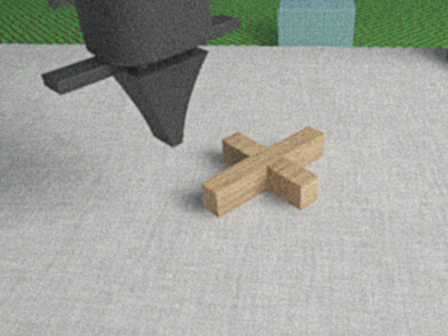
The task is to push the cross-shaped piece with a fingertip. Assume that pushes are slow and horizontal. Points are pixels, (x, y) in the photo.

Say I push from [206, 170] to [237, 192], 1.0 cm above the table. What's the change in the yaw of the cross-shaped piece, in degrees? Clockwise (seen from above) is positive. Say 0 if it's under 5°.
-25
